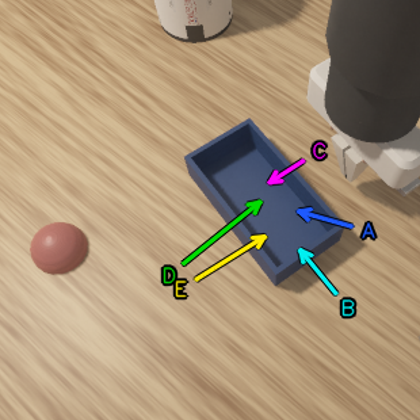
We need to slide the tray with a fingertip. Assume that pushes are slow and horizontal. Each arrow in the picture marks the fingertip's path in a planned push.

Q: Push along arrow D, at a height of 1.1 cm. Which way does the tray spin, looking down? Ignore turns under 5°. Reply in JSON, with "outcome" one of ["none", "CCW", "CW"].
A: {"outcome": "none"}
